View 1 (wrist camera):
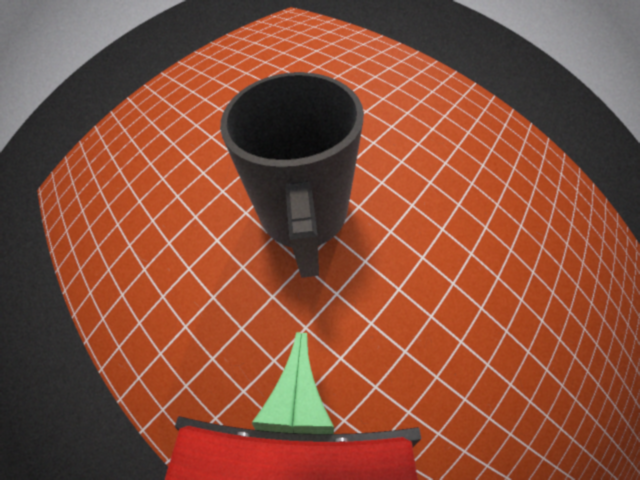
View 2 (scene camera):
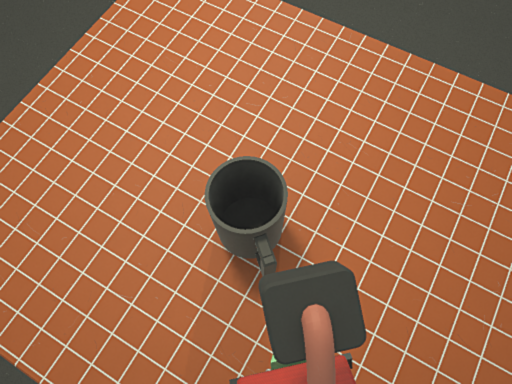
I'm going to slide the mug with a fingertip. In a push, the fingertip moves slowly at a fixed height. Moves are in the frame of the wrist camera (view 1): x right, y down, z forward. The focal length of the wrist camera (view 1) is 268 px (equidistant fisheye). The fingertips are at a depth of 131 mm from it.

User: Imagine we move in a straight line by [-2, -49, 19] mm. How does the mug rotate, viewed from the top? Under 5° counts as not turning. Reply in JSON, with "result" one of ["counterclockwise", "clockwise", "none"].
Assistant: {"result": "none"}
